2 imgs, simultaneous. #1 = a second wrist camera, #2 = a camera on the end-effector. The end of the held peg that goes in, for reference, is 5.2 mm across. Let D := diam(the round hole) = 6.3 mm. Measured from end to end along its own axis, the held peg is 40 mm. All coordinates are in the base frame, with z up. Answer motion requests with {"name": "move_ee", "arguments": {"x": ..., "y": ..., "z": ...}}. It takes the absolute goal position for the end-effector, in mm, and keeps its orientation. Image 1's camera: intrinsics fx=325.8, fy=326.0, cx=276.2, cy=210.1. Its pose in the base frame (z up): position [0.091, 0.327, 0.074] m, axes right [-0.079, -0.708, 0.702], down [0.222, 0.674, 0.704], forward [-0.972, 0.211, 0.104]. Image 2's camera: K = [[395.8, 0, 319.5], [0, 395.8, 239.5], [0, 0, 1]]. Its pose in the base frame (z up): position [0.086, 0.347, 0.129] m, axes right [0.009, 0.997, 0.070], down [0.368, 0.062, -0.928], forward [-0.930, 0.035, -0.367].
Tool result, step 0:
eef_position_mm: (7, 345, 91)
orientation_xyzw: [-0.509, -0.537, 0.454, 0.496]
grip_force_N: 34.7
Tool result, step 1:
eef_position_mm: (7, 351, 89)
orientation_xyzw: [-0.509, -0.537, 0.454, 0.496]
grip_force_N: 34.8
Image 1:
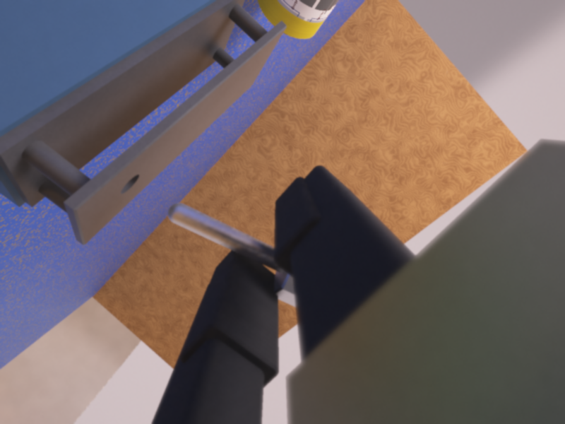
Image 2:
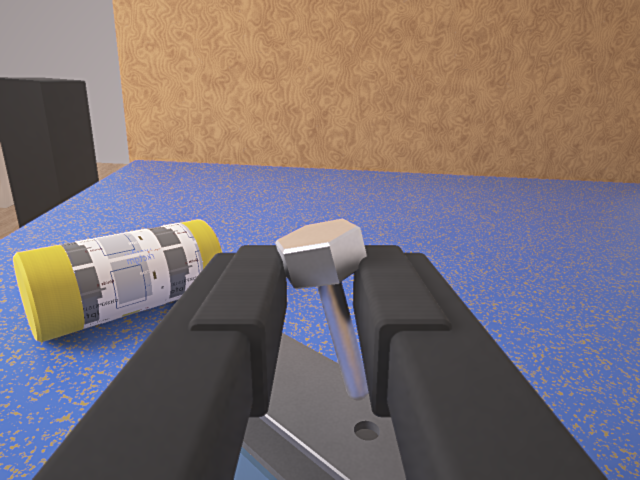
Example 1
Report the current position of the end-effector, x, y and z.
(7, 351, 89)
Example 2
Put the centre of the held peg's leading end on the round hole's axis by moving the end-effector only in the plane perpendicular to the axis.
{"name": "move_ee", "arguments": {"x": 5, "y": 353, "z": 89}}
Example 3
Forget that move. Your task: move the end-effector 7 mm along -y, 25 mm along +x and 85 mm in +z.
{"name": "move_ee", "arguments": {"x": 32, "y": 344, "z": 174}}
